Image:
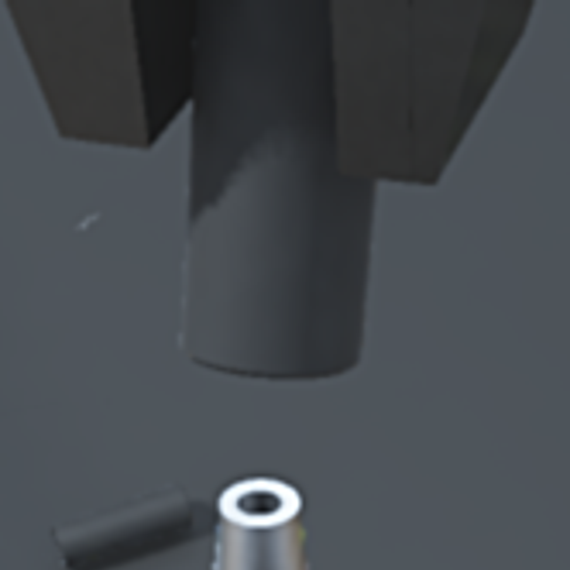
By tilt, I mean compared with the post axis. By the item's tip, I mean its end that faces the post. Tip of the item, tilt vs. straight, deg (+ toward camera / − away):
16°
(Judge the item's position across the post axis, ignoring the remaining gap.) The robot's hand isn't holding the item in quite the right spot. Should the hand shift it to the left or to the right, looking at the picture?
It should shift it to the left.
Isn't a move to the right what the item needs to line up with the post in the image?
No
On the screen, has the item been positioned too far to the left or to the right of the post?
It has been positioned too far to the right.
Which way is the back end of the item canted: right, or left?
It's canted right.
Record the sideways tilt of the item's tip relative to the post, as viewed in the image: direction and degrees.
Left, 5°
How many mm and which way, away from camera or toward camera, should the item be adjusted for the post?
3.3 mm toward the camera.
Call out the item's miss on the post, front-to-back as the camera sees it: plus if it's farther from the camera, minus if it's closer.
+3.3 mm
